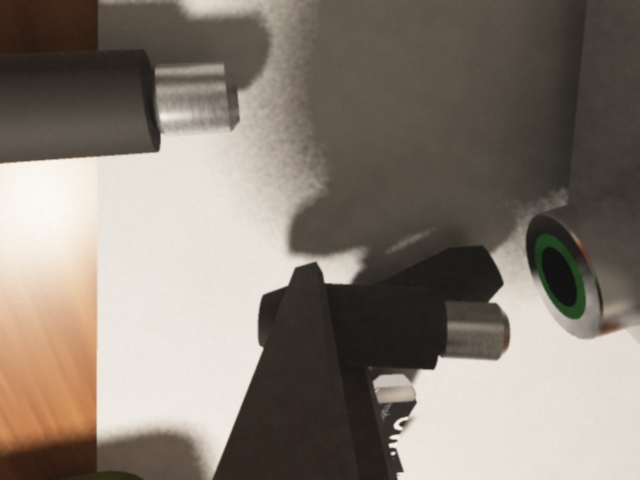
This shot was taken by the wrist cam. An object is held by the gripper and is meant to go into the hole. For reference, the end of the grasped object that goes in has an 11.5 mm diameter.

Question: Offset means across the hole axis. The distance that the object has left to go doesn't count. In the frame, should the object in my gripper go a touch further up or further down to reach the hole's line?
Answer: up
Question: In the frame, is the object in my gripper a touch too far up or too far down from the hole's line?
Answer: down
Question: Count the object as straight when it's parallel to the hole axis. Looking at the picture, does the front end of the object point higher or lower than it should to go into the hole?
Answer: lower
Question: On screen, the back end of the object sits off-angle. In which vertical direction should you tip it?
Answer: Down
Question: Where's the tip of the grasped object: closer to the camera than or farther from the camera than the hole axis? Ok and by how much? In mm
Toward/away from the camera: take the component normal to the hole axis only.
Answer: 5.7 mm farther
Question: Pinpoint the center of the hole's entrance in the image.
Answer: (558, 276)
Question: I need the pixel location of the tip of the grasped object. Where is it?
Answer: (503, 332)
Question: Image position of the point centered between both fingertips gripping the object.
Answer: (330, 299)
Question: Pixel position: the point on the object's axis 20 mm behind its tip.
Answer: (403, 327)
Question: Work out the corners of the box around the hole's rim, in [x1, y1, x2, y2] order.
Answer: [541, 246, 577, 306]
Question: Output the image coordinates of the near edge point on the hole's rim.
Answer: (572, 271)
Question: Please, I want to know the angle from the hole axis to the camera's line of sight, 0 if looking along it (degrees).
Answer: 66.0
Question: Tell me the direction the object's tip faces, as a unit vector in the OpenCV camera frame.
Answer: [1.00, 0.04, -0.06]
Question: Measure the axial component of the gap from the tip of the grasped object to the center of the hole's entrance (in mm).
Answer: 12.0
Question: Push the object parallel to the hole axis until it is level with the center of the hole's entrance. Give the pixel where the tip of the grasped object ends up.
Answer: (560, 314)
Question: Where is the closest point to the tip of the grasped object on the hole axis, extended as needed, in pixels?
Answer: (499, 294)
